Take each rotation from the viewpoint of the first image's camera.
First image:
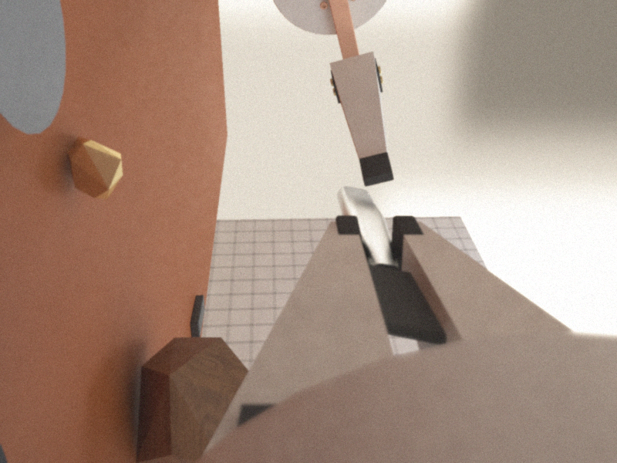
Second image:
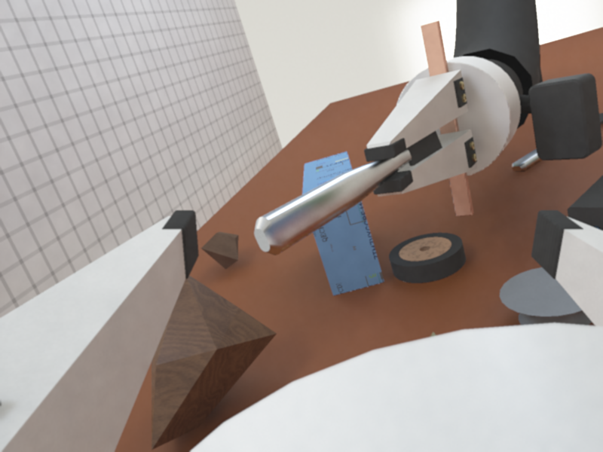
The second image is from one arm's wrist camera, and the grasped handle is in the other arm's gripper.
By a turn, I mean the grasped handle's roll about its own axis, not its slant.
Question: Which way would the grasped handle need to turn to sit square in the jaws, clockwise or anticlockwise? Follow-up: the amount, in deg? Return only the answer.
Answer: 12° anticlockwise
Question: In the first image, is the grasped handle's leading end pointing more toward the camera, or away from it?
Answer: away
